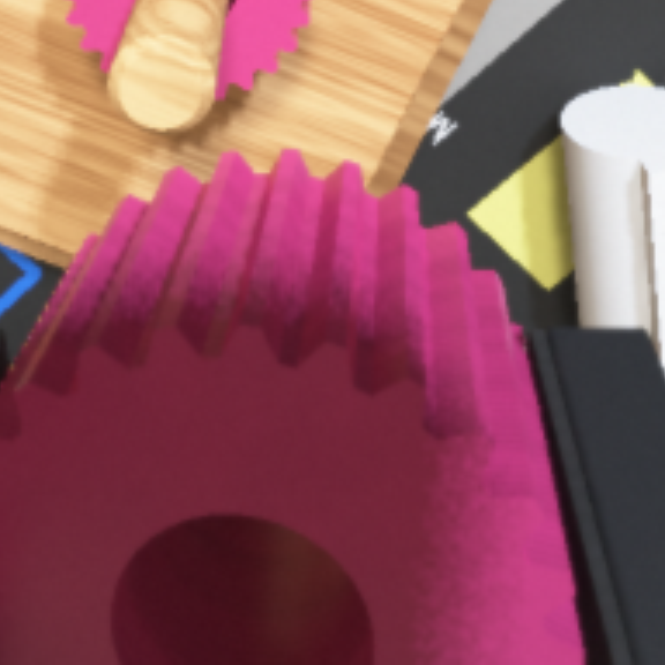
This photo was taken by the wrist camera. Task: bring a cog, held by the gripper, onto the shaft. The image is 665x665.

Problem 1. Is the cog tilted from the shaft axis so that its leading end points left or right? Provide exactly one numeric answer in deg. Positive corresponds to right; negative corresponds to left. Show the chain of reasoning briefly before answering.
Leading end at (283,378)
20 mm back along its center line: (242,623)
If it were straight, that would be at (282,658)
The difference has a component of 43.8 px left
At about 18.95 px/mm, that's 43.8 / 18.95 = 2.3 mm
Its tail end leans asin(2.3 / 20) = 7° that way, so its leading end points right
Final answer: 7
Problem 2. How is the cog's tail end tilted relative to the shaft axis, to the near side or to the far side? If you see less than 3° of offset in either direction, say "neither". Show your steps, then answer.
Leading end at (283,378)
20 mm back along its center line: (242,623)
If it were straight, that would be at (282,658)
The difference has a component of 26.0 px to the near side
At about 15.18 px/mm, that's 26.0 / 15.18 = 1.7 mm
Its tail end leans asin(1.7 / 20) = 5° that way, so its leading end points to the far side
Final answer: near side
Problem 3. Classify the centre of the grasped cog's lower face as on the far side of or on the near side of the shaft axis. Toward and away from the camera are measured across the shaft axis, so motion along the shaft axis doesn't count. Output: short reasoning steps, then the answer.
Leading end at (283,378), shaft at (160,91)
Gap along the axis ≈ 36.9 mm
Pushed straight on, it lands at (283,122)
Its miss has a component of 16.3 px to the far side
Scale that way ≈ 8.63 px/mm
Offset = 16.3 / 8.63 = 1.9 mm
Final answer: far side
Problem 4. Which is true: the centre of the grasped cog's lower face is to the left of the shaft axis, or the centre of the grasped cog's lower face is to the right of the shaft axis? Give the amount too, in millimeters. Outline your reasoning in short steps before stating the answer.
Leading end at (283,378), shaft at (160,91)
Gap along the axis ≈ 36.9 mm
Pushed straight on, it lands at (283,122)
Its miss has a component of 126.7 px right
Scale that way ≈ 9.44 px/mm
Offset = 126.7 / 9.44 = 13.4 mm
Final answer: 13.4 mm right
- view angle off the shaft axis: 28°
